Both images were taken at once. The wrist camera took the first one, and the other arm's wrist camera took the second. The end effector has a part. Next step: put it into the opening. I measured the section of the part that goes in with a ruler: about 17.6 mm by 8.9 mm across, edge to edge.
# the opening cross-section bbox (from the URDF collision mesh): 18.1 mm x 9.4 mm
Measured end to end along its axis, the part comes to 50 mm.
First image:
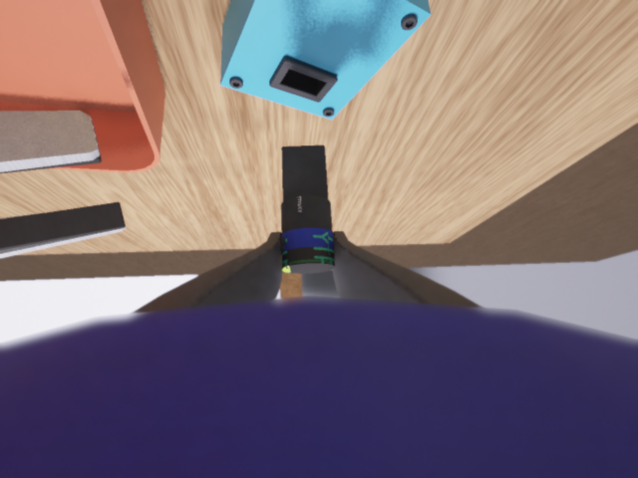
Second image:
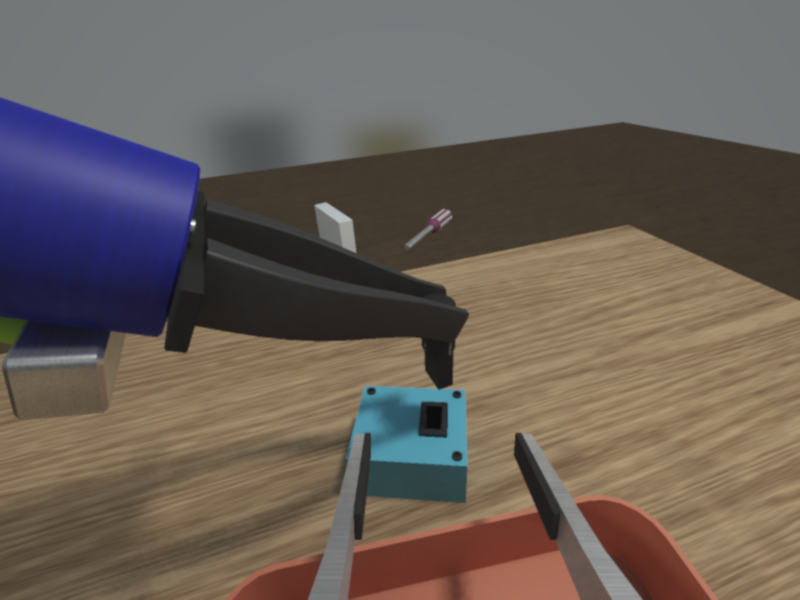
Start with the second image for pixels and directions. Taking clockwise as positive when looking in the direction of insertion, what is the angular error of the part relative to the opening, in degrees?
-28°
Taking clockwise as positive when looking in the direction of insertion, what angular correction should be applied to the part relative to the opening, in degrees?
28°
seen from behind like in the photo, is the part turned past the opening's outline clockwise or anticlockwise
anticlockwise
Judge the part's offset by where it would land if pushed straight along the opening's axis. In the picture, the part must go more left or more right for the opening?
More left
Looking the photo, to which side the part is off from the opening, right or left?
Right
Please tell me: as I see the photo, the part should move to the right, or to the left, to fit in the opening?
To the left
